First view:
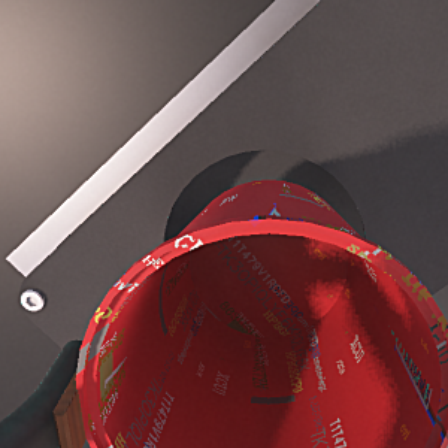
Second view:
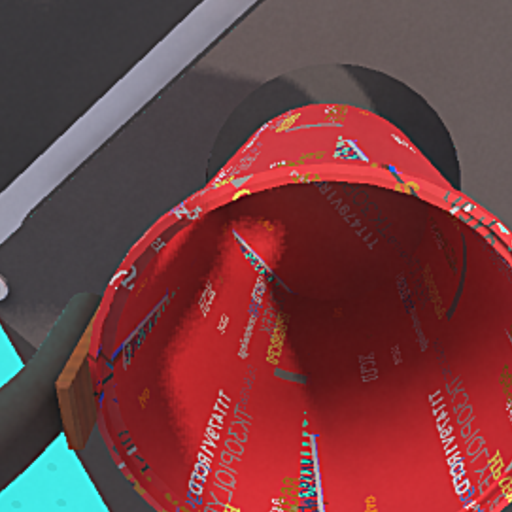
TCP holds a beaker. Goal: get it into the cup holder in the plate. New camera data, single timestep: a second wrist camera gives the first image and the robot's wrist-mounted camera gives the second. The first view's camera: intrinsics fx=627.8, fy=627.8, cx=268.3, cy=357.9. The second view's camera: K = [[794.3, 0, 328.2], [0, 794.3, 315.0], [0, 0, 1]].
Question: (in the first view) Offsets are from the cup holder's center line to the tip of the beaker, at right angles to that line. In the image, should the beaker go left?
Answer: Yes
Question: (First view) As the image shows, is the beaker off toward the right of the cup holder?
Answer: Yes
